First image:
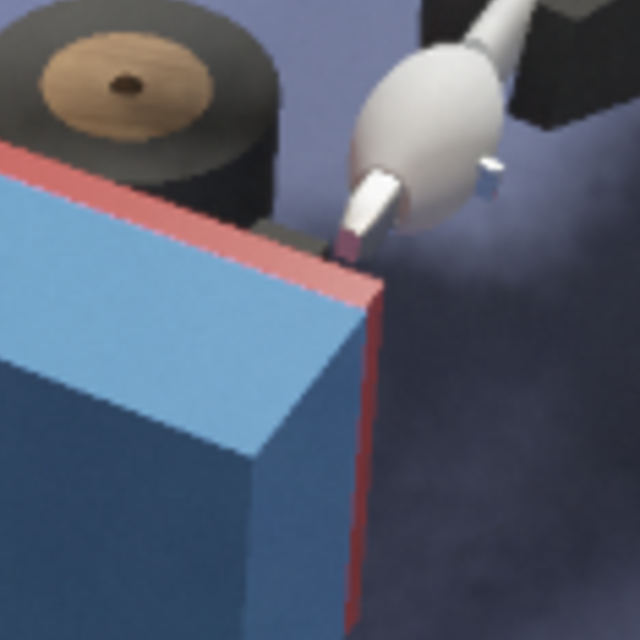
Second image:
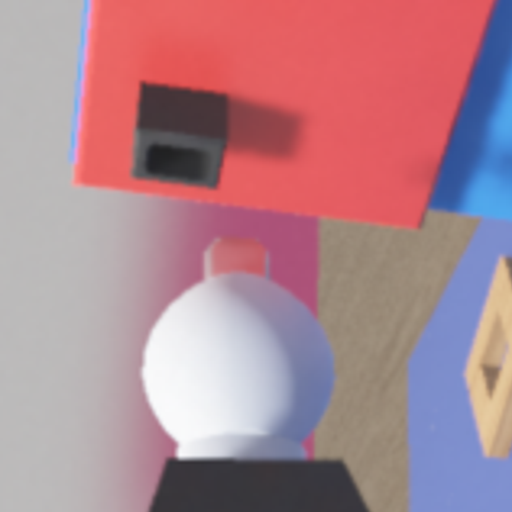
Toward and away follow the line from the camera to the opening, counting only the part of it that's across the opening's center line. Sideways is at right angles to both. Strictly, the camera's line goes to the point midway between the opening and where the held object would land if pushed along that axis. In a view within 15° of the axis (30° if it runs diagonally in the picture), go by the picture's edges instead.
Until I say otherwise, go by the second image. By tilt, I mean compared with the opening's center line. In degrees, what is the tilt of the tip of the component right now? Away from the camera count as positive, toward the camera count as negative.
+2°

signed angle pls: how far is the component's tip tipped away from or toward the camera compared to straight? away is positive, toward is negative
+2°

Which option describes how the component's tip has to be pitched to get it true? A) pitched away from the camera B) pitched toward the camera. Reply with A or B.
B

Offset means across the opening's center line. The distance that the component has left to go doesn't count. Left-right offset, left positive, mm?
-6 mm

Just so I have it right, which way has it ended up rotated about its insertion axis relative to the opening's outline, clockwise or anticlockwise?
Anticlockwise

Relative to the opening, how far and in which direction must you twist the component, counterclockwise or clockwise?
Twist it 7° clockwise.
